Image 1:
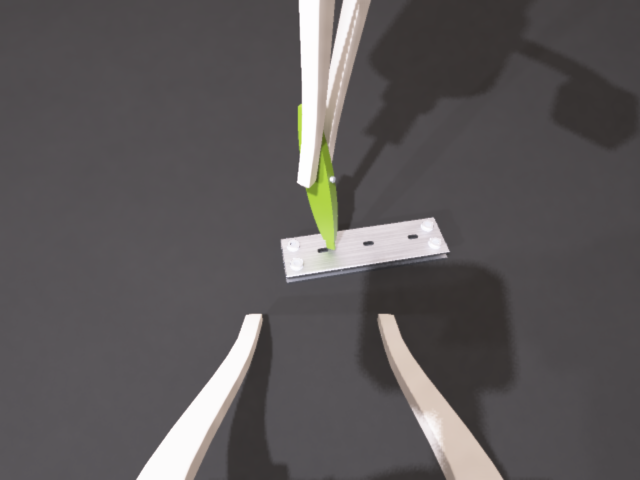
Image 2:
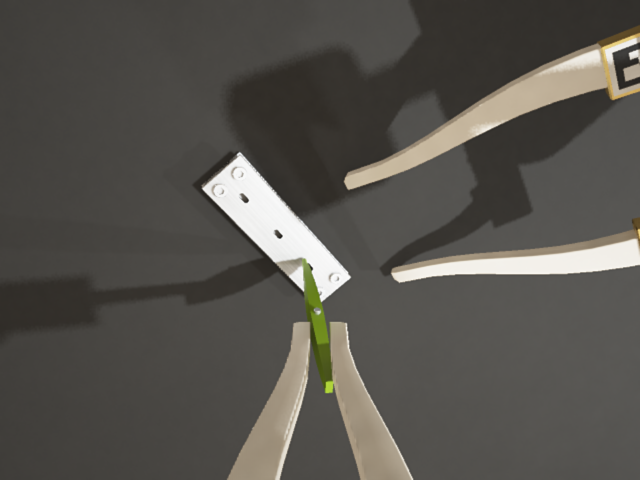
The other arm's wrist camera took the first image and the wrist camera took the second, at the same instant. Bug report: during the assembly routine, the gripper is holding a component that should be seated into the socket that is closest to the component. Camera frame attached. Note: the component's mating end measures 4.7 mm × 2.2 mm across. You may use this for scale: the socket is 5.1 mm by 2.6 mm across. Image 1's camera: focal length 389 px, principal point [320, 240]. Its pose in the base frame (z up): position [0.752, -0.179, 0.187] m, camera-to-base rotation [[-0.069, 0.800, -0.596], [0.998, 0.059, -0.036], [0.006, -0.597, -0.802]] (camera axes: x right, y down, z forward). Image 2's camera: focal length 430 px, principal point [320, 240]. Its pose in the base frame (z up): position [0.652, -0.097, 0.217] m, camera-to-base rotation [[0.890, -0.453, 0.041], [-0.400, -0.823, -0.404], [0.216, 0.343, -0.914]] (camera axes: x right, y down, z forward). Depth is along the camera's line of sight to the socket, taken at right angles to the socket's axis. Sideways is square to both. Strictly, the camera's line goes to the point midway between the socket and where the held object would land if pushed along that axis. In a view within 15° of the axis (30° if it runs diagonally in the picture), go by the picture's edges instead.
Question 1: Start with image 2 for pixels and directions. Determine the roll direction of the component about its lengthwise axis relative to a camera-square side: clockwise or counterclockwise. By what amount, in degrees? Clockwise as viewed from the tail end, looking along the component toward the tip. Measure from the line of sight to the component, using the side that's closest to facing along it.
clockwise, 10.4°
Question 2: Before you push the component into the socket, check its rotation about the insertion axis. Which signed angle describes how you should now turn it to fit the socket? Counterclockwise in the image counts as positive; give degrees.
+38.9°
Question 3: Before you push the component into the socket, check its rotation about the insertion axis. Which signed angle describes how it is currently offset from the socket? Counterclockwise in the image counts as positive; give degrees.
-38.9°
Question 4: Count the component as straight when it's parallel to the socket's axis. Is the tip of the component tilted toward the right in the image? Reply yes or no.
yes
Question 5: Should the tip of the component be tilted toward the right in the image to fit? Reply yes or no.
no
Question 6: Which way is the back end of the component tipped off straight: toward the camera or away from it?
The back end is tipped away from the camera.
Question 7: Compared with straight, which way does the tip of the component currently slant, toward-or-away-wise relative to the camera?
Toward the camera
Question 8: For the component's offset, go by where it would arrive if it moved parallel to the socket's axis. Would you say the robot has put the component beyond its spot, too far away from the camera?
No
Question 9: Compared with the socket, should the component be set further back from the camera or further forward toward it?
Further back
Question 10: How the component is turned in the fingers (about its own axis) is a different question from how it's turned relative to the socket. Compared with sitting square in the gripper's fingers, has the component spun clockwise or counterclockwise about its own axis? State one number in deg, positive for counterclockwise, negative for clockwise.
-2.3
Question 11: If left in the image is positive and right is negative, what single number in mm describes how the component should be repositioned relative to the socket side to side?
-1 mm
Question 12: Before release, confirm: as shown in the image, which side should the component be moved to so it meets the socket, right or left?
Right
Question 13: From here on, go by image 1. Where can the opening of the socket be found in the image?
[322, 250]
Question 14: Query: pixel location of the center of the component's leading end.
[331, 247]
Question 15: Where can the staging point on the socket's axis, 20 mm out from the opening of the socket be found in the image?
[323, 222]
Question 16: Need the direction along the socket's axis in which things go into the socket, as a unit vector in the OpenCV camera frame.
[-0.01, 0.60, 0.80]
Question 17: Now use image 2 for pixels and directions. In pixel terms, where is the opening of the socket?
[308, 267]
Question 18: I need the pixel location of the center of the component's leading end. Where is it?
[304, 262]
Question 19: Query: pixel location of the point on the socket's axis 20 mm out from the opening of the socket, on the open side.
[318, 286]
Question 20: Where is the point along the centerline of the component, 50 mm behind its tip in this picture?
[320, 344]
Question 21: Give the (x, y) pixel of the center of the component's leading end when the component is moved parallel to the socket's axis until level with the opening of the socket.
[303, 261]
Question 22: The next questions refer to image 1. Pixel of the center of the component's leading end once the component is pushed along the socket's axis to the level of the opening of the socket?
[331, 249]
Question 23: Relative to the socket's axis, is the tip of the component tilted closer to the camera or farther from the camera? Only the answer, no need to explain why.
closer
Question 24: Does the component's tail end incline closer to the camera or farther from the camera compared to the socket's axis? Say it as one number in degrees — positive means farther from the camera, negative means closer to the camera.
+8.7
